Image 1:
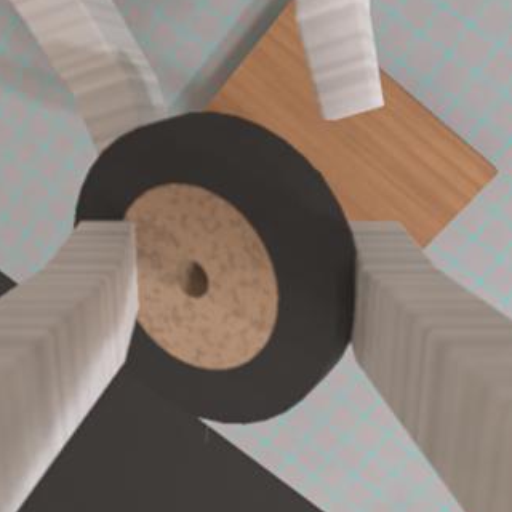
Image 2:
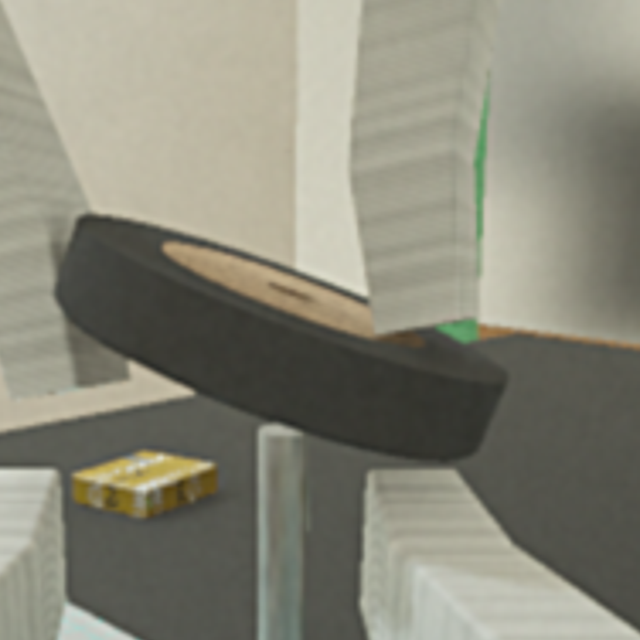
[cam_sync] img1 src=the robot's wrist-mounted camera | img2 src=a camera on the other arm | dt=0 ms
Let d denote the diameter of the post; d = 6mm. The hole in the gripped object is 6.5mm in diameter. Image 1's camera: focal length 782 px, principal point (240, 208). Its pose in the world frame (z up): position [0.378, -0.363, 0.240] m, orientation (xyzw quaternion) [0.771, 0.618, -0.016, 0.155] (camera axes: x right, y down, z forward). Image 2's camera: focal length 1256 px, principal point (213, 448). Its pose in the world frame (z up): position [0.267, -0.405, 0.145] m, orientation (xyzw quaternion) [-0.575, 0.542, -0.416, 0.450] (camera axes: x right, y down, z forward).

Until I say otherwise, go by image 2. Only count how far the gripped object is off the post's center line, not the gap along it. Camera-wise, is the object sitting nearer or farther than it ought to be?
nearer
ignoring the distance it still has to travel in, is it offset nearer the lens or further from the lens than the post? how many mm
nearer the lens, 8 mm
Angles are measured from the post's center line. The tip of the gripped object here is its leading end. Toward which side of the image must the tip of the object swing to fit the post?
Right
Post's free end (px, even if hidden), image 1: (235, 287)
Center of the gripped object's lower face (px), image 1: (223, 259)
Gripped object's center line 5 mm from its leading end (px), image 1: (206, 270)
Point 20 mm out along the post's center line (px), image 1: (207, 328)
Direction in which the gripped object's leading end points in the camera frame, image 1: [0.53, -0.27, 0.80]
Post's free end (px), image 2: (283, 430)
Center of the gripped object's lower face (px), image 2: (265, 369)
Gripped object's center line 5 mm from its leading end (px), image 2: (281, 328)
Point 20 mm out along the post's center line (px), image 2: (283, 263)
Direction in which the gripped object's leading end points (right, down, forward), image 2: [-0.34, 0.91, 0.25]
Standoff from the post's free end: 9 mm
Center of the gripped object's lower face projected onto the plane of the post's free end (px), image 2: (265, 445)
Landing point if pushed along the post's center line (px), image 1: (235, 245)
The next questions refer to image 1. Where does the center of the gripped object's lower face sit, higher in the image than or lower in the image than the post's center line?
Higher
